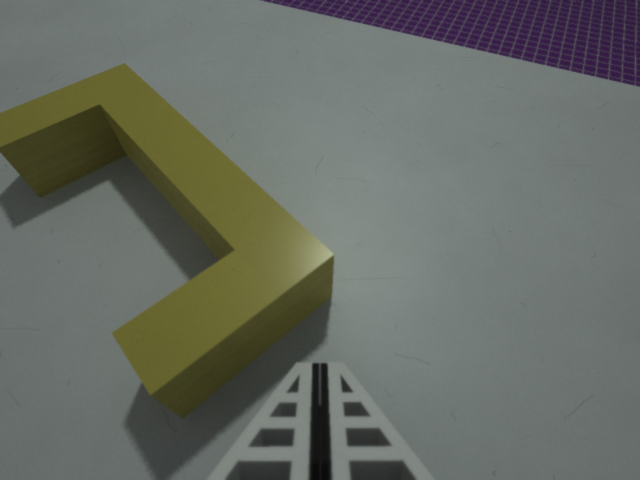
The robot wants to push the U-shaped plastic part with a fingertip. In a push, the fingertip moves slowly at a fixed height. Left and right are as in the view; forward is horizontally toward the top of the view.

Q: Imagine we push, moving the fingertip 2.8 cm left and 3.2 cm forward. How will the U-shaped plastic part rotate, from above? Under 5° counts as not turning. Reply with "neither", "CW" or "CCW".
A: neither
